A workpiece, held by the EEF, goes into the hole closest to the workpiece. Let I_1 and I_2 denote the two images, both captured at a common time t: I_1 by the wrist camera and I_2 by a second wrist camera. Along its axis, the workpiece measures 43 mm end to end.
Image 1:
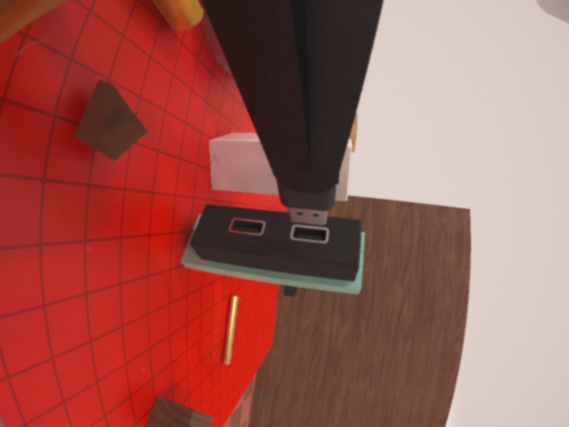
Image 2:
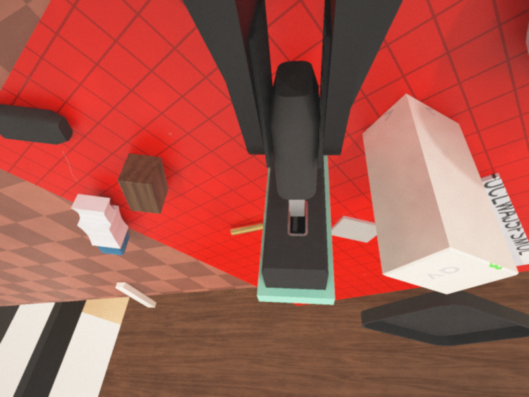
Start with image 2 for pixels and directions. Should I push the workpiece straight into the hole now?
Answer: Yes. It's lined up and straight, so slide it straight in.
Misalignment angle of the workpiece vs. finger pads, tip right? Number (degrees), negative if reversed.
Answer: 0
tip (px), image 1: [309, 218]
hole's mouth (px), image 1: [309, 233]
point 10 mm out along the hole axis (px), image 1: [309, 219]
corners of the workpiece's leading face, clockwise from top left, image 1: [293, 211], [327, 214], [325, 225], [291, 222]
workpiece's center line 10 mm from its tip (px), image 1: [308, 200]
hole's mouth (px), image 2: [297, 217]
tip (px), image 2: [297, 200]
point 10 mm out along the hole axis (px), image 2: [297, 200]
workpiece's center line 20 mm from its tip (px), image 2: [296, 156]
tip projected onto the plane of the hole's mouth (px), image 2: [297, 217]
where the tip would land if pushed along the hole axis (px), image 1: [310, 233]
